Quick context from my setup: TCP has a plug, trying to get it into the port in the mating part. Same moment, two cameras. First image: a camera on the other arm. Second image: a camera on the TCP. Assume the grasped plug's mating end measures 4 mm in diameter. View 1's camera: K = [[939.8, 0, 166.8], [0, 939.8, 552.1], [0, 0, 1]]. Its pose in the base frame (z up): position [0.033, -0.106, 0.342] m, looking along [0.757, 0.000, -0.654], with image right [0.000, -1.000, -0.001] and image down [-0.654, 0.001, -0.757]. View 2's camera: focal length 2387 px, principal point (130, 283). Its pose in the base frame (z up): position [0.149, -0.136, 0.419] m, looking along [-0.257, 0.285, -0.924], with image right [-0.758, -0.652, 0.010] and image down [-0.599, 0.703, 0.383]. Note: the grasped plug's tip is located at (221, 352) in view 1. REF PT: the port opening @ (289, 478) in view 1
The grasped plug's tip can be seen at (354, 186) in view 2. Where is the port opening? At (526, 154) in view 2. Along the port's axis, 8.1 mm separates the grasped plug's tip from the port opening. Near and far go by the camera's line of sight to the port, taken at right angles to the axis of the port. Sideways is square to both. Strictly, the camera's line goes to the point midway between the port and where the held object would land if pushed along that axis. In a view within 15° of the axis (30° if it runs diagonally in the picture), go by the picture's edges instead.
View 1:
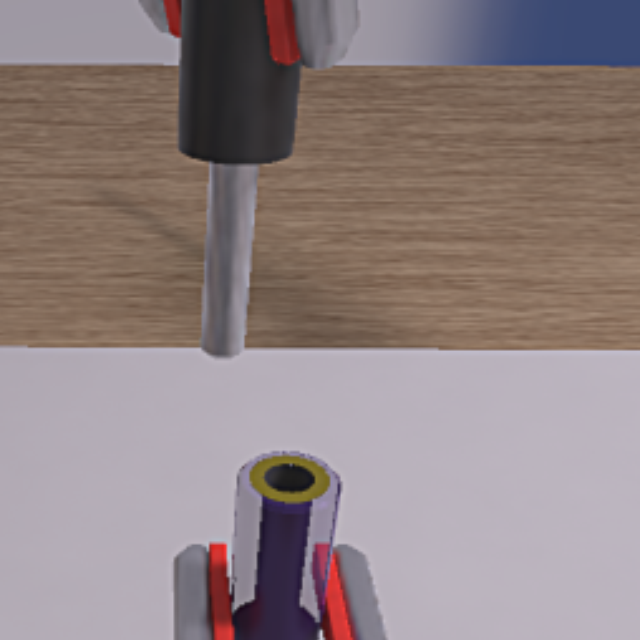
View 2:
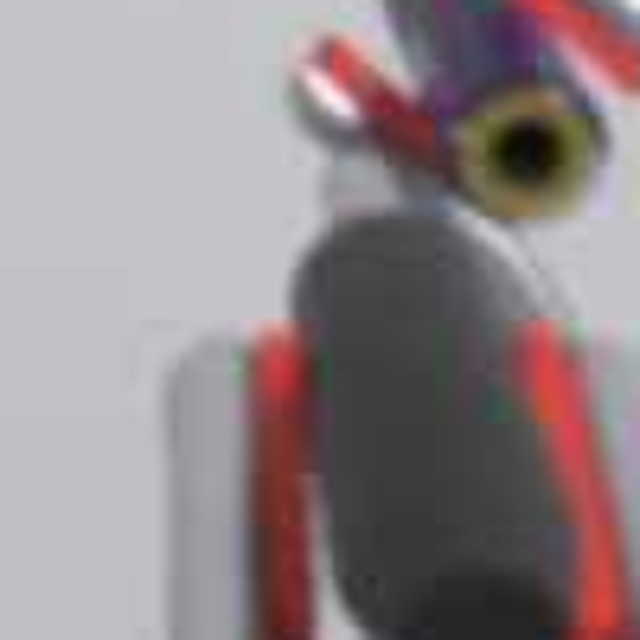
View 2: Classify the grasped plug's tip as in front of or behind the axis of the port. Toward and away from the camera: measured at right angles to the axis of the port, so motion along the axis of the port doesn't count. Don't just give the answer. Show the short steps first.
View 2: leading end at (354, 186), port at (526, 154)
View 1: leading end at (221, 352), port at (289, 478)
Let g be the gap along the axis, d the offset away from view 2's camera, and s the offset to the right in view 2
s ≈ -9.3 mm
In view 2 it looks -2.4 mm out along the axis: 0.36 g + 0.93 d + 0.09 s = -2.4
In view 1 it looks 11.0 mm out along the axis: 0.82 g - 0.55 d - 0.18 s = 11.0
Solving: g = 8.1 mm, d = -4.8 mm
So: in front

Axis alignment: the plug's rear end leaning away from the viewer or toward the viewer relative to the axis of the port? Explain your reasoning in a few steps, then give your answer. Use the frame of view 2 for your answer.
Leading end at (354, 186)
30 mm back along its center line: (415, 406)
If it were straight, that would be at (418, 429)
The difference has a component of 22.6 px toward the viewer
At about 21.79 px/mm, that's 22.6 / 21.79 = 1.0 mm
Its rear end leans asin(1.0 / 30) = 2° that way, so its leading end points away from the viewer
So: toward
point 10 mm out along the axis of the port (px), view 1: (299, 381)
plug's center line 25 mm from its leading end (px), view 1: (241, 51)
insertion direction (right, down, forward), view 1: [0.00, 0.76, 0.64]
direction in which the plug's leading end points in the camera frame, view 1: [-0.02, 0.78, 0.62]
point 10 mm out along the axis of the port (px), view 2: (556, 216)
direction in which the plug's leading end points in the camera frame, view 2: [0.00, -0.34, 0.94]
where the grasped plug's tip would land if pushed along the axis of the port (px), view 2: (342, 137)
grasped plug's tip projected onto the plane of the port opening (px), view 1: (218, 427)
